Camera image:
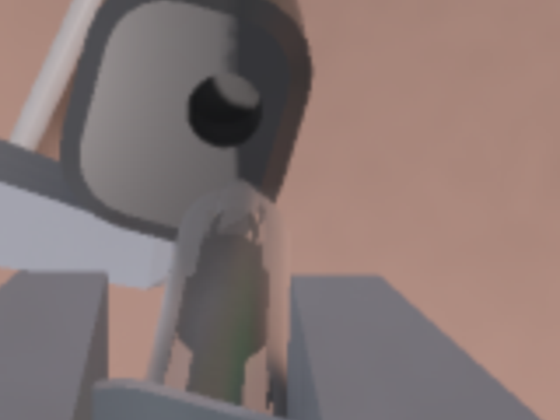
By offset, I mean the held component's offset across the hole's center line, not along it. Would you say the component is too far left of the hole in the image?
No
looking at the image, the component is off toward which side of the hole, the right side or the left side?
the right side
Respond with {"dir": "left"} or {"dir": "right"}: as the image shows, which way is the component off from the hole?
{"dir": "right"}
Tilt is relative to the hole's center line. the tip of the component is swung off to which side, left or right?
right
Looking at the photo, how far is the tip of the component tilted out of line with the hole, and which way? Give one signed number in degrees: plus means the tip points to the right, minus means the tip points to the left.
2°
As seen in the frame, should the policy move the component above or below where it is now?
Above
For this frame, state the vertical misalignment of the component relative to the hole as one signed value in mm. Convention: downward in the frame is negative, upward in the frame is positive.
-7.5 mm
